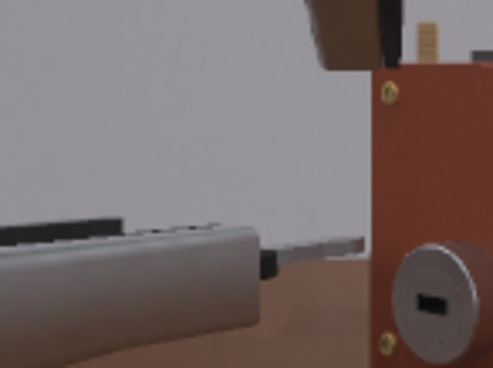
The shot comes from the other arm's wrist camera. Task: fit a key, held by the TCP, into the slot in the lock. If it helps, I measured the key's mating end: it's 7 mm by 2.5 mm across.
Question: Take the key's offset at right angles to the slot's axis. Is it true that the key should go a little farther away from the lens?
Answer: No
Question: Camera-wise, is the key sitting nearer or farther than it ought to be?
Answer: farther
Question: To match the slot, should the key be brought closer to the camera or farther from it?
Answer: Closer
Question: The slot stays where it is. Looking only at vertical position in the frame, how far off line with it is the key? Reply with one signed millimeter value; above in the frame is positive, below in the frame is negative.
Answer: +12.1 mm
